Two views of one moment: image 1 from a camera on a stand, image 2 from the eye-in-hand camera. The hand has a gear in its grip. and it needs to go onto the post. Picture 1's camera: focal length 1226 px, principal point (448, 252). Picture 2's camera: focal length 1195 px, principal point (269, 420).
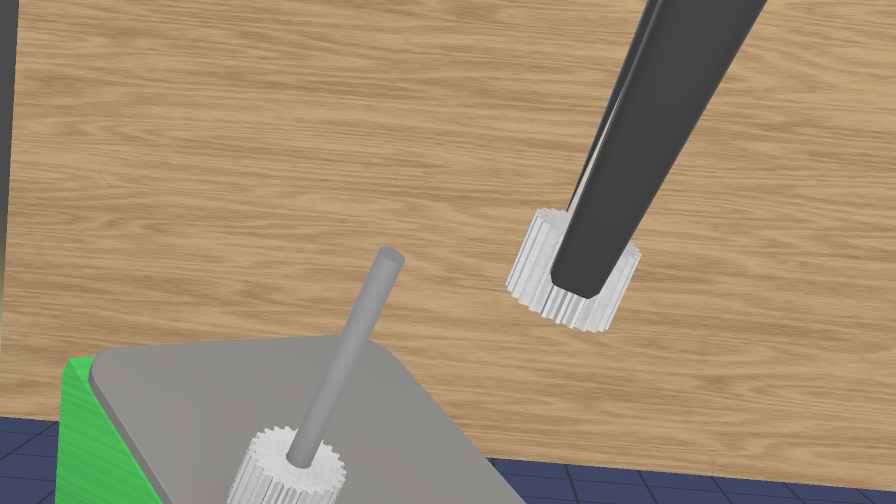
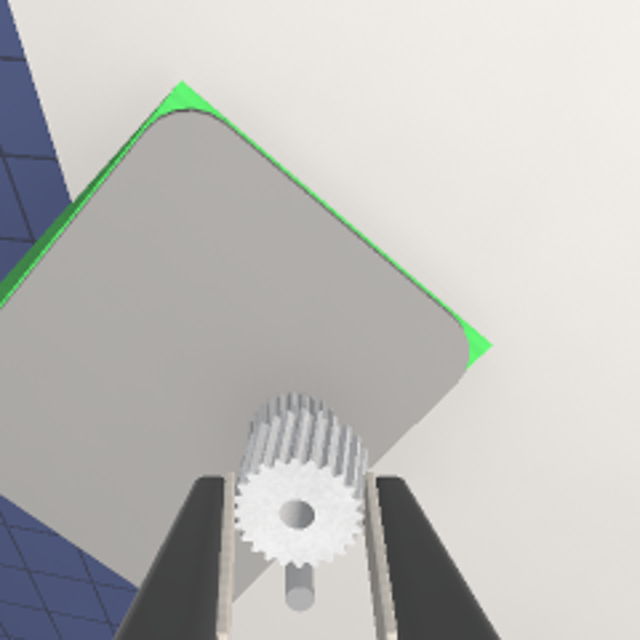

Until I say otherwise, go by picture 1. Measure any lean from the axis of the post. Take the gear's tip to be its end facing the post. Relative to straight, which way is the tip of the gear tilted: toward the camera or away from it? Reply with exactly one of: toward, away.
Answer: toward

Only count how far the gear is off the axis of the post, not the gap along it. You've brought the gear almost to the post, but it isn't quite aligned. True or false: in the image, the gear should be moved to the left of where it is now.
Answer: True

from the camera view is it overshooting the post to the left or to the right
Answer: to the right

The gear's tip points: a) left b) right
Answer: b

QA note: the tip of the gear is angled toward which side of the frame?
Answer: Right
